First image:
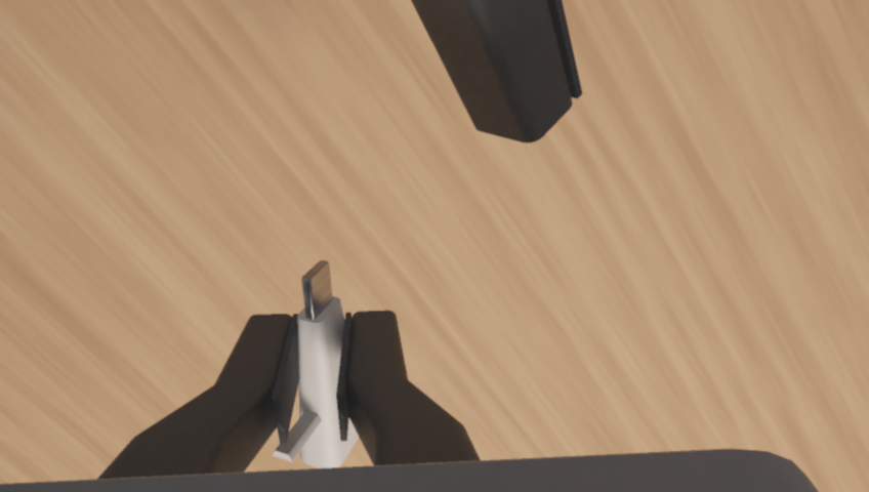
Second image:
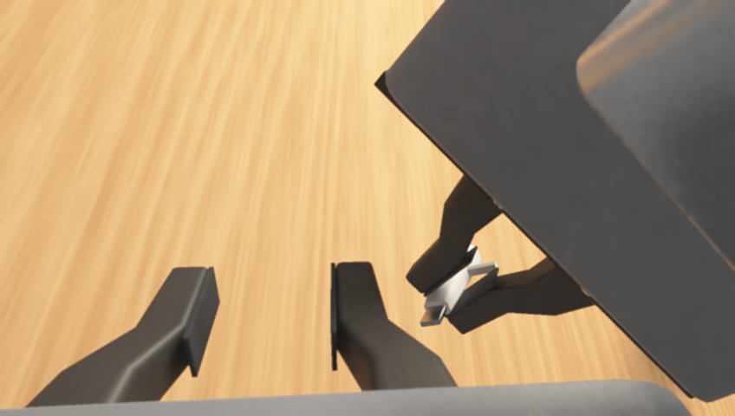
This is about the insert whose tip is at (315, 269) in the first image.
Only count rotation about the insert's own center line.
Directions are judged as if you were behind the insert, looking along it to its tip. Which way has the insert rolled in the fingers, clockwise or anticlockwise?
Anticlockwise

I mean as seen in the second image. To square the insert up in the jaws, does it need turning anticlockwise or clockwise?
Anticlockwise

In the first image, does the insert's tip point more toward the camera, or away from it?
Toward

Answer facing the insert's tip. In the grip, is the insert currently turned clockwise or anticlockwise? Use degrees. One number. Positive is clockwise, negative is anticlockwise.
24
